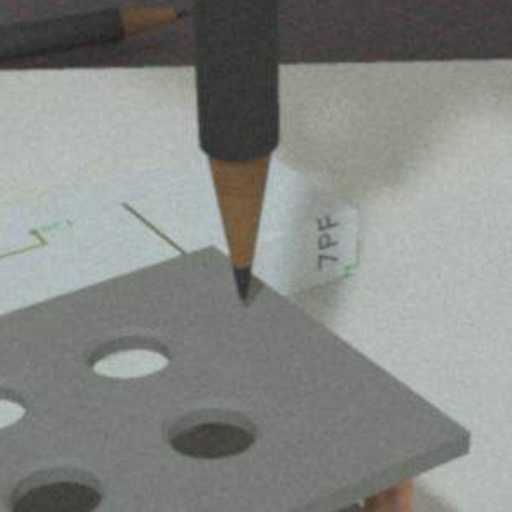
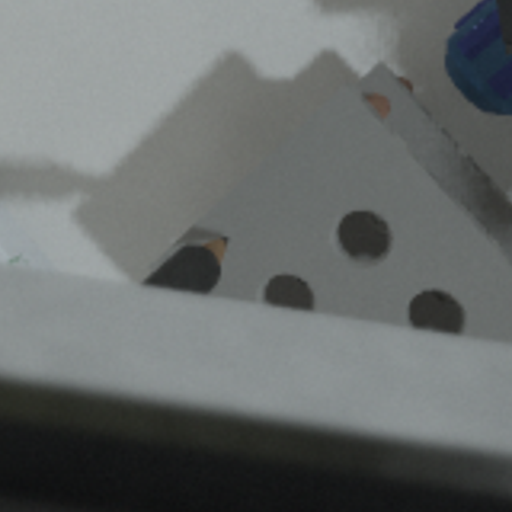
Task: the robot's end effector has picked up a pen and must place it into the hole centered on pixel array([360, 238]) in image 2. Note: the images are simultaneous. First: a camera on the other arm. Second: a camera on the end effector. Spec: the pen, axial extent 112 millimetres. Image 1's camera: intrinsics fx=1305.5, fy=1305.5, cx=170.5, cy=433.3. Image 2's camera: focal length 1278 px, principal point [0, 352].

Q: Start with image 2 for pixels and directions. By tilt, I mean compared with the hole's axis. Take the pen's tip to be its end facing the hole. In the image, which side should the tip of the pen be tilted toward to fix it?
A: Right

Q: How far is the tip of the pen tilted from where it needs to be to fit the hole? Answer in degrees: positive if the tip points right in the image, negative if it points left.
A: -6°

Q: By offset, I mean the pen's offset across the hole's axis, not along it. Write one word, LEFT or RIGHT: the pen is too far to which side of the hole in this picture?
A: LEFT

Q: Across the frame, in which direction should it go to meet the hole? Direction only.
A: right

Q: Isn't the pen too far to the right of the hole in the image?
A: No

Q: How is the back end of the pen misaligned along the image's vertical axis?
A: Tilted up

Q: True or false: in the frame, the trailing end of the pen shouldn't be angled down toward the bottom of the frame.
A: False
